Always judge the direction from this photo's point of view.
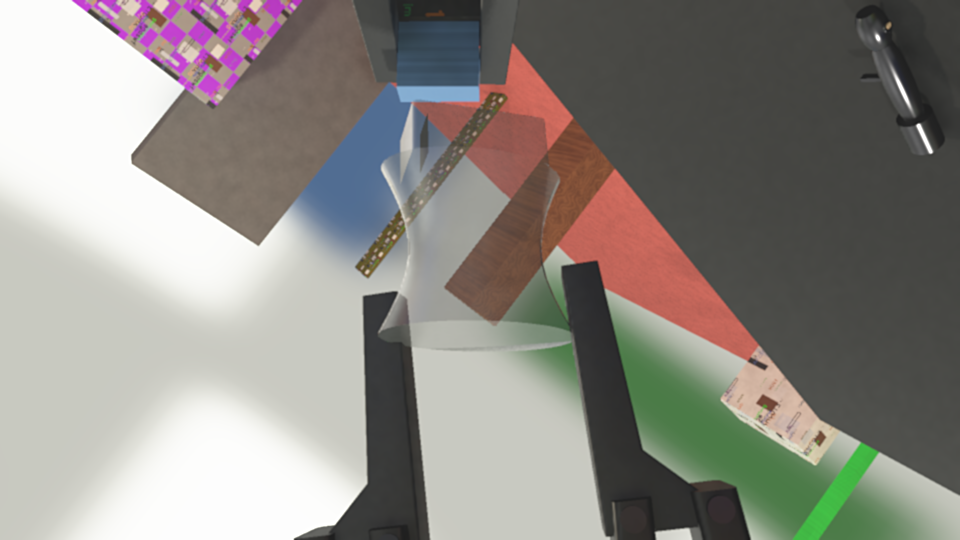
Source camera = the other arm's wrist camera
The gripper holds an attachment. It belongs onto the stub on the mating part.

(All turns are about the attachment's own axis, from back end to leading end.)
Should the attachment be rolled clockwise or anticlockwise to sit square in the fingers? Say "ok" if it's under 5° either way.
anticlockwise
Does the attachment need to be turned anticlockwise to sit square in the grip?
yes
